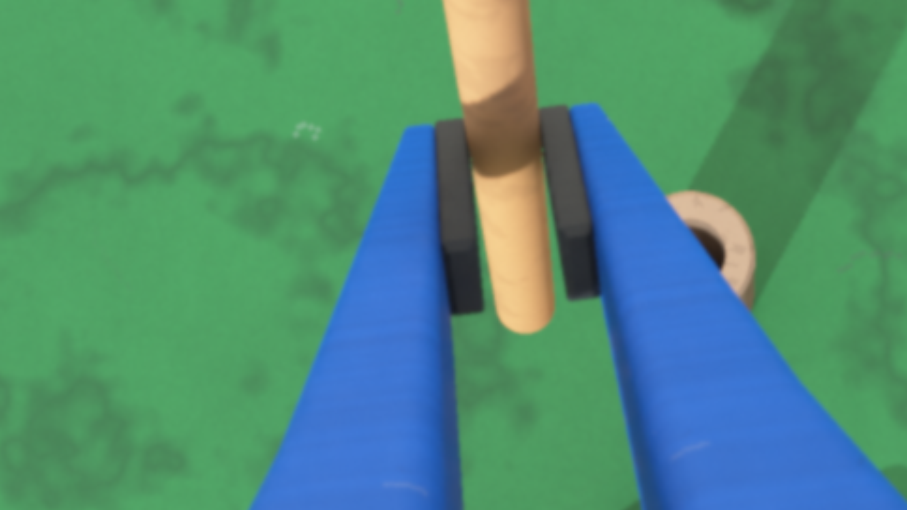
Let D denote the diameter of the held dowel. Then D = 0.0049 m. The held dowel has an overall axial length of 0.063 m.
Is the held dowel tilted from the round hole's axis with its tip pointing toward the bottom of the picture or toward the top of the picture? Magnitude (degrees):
10° down
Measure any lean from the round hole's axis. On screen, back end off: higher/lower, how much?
Higher, 10°
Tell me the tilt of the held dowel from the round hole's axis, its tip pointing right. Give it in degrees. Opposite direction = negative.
-4
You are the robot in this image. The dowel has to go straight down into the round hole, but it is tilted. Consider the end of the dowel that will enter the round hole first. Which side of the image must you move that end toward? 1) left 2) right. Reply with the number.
2
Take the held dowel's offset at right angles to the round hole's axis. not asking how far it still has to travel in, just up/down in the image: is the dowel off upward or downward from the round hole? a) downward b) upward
a
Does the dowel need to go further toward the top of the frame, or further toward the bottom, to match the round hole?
Further toward the top
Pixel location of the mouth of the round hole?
(690, 253)
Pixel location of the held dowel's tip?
(526, 306)
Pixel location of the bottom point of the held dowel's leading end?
(526, 329)
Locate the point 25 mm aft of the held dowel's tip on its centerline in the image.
(511, 194)
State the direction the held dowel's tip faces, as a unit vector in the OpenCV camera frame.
[0.07, 0.47, 0.88]
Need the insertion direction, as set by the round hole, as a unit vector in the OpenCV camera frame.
[0.14, 0.31, 0.94]
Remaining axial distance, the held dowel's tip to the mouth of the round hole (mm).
Hard to tell when looking along the axis: about 0 to 9 mm. A side view would help.
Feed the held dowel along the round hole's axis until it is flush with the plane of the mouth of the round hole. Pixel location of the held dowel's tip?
(530, 312)
